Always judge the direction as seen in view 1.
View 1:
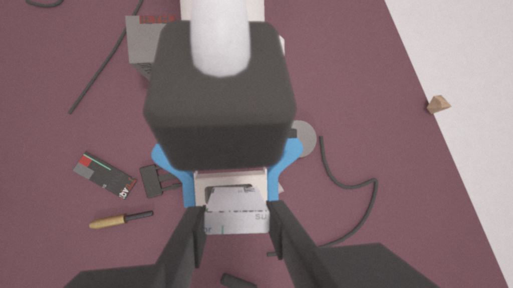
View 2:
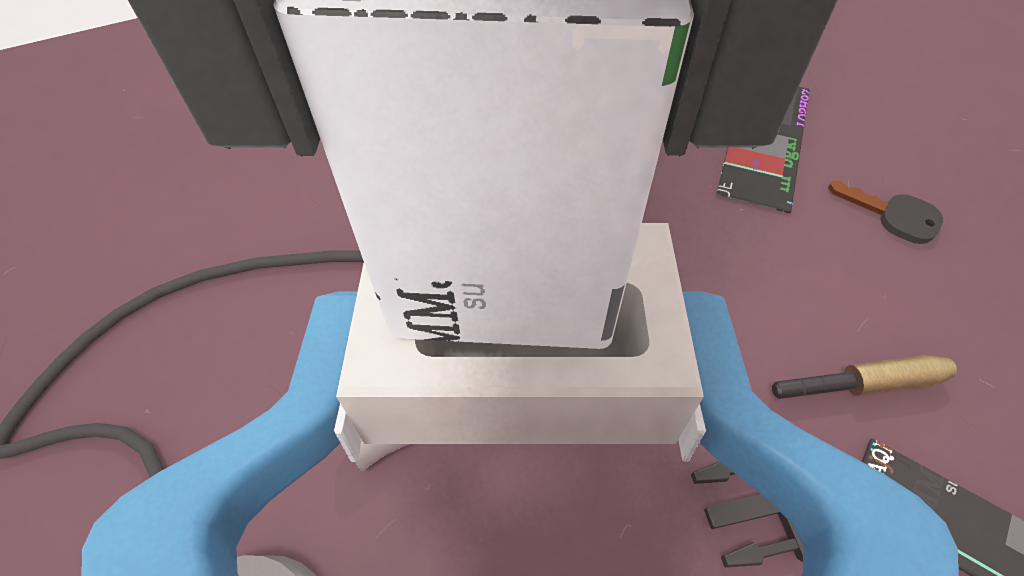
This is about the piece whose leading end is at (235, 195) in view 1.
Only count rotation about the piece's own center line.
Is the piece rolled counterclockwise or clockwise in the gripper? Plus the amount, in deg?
clockwise, 3°
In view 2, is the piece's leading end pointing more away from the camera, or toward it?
away
